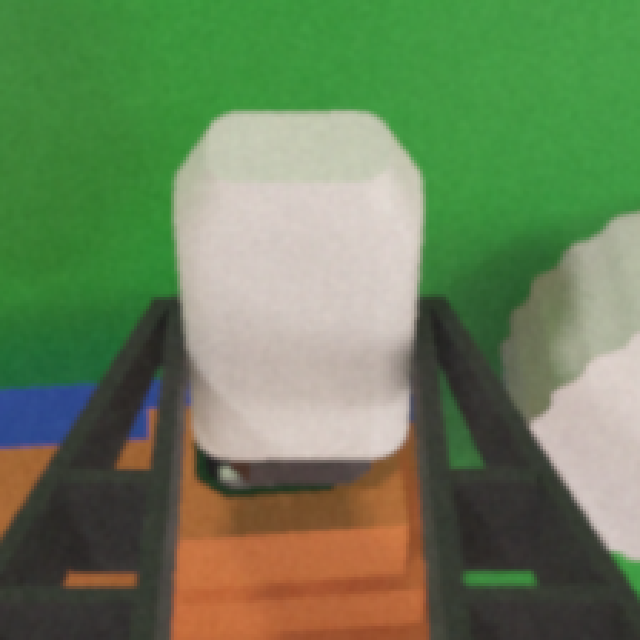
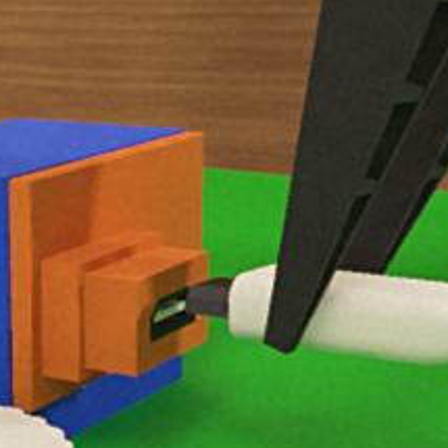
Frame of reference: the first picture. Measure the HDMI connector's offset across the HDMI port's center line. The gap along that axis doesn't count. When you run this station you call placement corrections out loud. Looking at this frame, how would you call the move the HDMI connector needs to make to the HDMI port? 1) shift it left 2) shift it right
1
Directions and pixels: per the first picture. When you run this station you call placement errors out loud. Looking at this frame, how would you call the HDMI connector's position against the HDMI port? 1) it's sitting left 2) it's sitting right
2
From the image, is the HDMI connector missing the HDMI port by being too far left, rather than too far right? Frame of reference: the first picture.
No
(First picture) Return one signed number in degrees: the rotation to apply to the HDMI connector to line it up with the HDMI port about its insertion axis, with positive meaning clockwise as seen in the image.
-4
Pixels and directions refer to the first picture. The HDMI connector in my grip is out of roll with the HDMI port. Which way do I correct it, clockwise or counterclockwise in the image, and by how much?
Counterclockwise, by 4°.
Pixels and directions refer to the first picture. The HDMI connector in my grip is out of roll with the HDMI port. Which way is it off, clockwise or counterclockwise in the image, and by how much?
Clockwise, by 4°.
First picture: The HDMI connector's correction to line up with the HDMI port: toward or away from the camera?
Away
